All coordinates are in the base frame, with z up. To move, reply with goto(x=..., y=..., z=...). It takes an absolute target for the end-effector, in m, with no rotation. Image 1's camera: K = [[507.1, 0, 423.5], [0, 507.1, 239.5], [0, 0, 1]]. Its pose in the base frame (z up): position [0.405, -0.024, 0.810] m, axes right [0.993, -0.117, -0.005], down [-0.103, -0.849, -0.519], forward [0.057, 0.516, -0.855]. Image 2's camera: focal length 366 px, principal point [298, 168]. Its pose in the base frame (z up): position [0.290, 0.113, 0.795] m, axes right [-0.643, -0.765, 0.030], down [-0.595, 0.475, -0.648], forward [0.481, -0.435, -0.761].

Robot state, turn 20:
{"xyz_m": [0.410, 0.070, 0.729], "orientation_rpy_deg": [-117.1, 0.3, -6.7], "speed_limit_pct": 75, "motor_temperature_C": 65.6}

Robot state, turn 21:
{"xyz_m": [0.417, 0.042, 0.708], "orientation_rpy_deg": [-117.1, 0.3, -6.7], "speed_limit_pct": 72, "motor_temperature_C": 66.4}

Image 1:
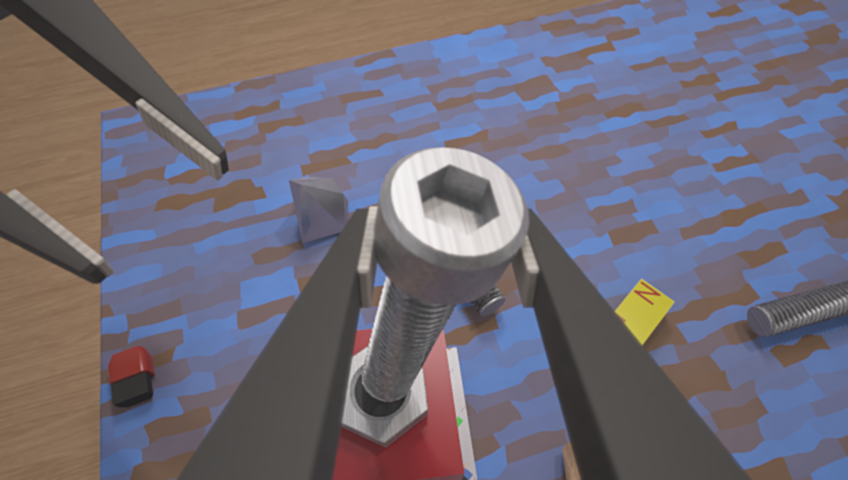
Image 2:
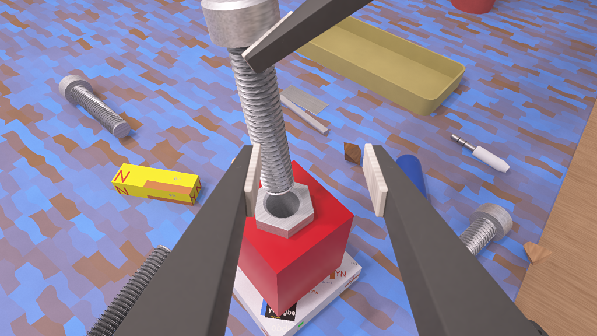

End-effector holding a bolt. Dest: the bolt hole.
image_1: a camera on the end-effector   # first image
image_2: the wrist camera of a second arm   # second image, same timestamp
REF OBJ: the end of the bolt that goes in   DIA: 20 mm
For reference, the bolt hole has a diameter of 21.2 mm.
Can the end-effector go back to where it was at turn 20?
goto(x=0.410, y=0.070, z=0.729)
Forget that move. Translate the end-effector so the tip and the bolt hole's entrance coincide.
goto(x=0.413, y=0.042, z=0.694)
